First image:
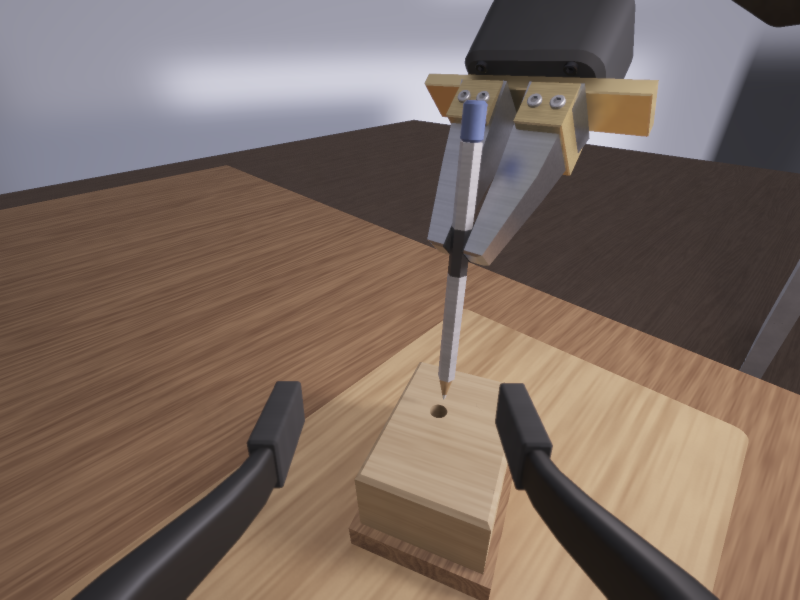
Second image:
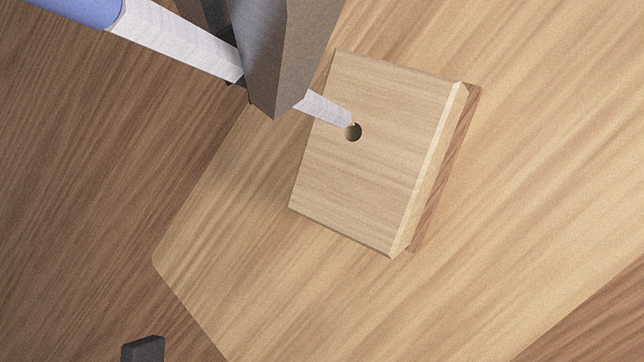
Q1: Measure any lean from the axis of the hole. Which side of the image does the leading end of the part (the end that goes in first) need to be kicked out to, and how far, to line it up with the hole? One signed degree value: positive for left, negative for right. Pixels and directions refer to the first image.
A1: -3°
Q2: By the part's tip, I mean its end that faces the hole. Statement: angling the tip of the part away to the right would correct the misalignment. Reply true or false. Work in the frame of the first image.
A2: true
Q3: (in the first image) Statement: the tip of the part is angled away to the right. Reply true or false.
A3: false
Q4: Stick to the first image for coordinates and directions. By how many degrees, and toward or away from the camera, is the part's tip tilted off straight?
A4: 5 degrees, toward the camera.
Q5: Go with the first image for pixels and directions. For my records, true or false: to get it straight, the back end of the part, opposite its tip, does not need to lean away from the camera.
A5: True
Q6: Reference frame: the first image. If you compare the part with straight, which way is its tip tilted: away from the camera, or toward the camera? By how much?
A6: Toward the camera, 5 degrees
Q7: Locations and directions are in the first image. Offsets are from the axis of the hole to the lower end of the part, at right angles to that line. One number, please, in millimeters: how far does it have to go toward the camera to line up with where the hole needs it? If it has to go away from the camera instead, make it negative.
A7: +3.0 mm
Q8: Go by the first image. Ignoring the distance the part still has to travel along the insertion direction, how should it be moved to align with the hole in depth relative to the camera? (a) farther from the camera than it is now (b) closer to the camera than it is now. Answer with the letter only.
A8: b
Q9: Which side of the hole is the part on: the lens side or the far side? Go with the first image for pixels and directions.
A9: the far side
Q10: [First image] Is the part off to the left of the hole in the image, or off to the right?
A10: It's off to the right.
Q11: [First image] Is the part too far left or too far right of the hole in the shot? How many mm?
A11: Right, 2.2 mm
